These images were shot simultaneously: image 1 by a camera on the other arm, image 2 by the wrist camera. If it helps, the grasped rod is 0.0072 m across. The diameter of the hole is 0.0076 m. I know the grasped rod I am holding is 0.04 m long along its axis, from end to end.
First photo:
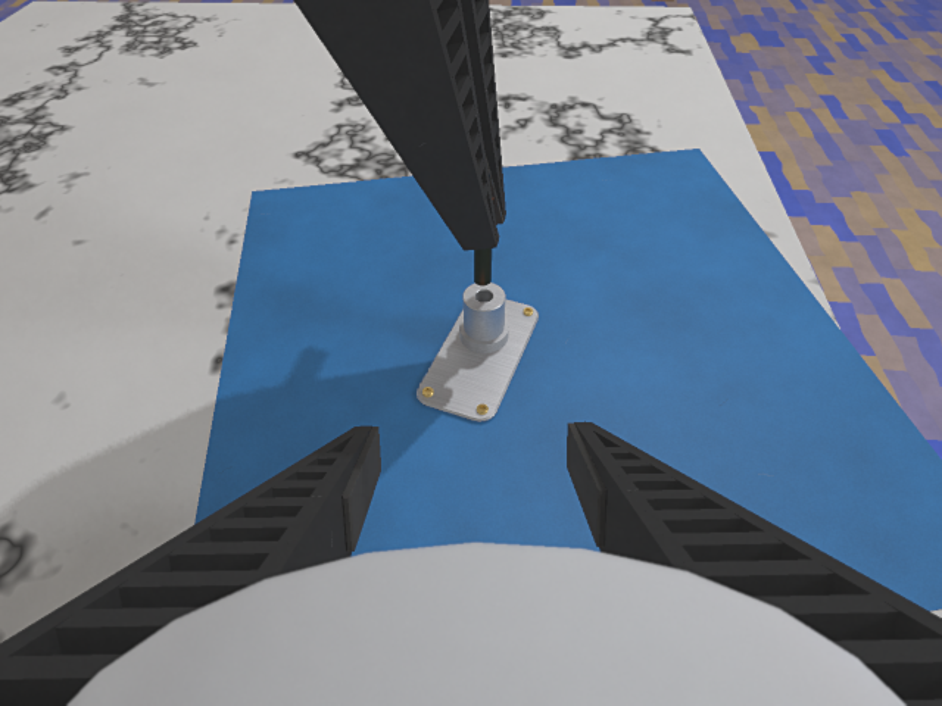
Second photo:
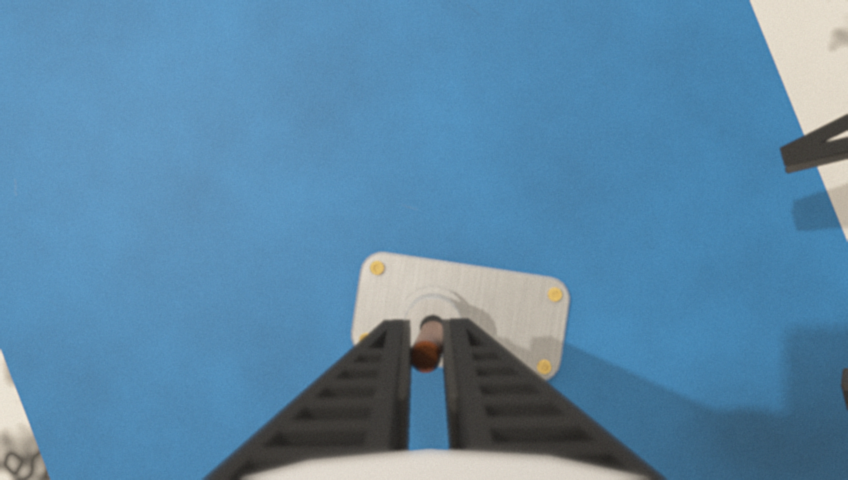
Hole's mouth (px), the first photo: (484, 295)
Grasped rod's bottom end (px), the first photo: (482, 281)
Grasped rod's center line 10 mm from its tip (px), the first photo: (482, 262)
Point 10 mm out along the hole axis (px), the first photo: (484, 277)
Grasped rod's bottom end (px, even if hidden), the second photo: (432, 333)
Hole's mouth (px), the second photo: (432, 328)
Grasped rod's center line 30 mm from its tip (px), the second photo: (427, 350)
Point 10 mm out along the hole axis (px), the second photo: (433, 332)
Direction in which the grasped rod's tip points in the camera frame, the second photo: [0.06, 0.01, 1.00]
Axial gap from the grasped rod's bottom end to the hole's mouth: 7.6 mm
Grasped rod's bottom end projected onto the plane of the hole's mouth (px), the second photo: (432, 330)
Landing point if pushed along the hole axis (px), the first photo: (482, 295)
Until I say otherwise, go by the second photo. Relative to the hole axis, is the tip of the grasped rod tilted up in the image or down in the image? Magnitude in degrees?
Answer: 0 degrees
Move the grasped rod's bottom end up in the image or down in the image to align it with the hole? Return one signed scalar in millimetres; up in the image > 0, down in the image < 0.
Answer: 0.7
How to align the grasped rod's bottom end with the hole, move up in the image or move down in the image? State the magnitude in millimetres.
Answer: Up, 0.7 mm
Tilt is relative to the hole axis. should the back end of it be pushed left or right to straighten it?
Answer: right
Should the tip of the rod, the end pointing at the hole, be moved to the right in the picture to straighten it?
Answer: No
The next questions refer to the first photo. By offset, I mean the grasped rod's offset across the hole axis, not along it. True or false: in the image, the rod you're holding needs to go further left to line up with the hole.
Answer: False
